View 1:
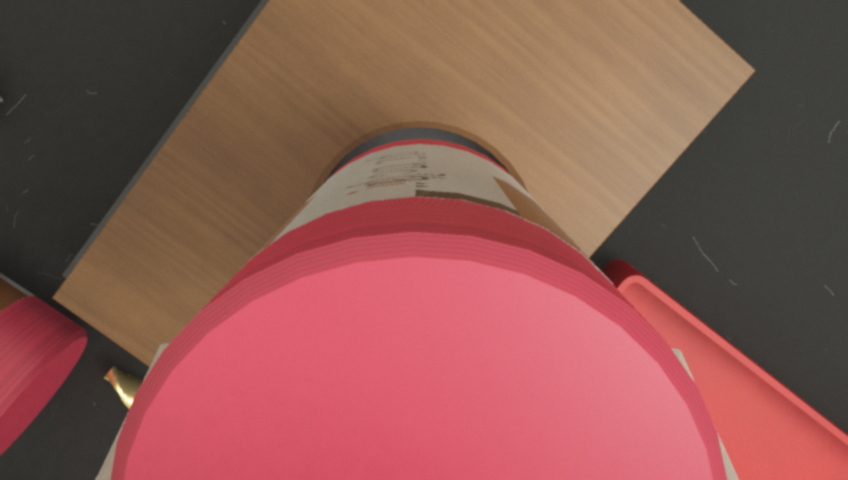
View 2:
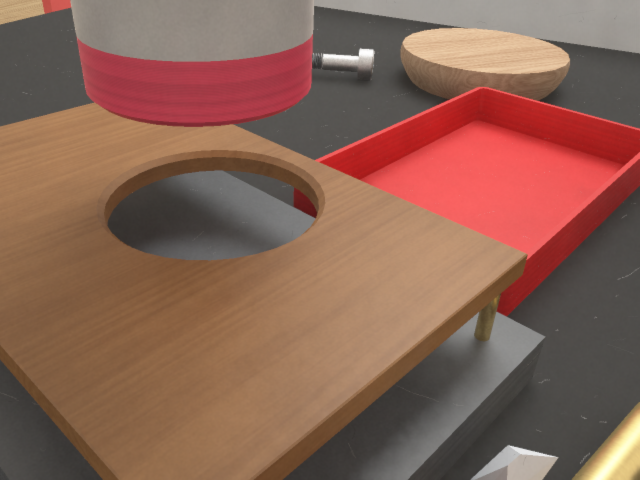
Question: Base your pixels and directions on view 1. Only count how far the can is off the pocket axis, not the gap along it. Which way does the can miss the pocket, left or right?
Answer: right

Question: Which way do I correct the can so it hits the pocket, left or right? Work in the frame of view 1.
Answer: left

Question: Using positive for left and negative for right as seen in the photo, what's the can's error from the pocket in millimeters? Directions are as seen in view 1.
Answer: -0.7 mm

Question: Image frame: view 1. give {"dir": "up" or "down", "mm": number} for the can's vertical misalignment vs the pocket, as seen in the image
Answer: {"dir": "up", "mm": 1.8}

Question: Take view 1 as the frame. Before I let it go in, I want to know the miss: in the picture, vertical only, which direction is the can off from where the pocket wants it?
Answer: Up
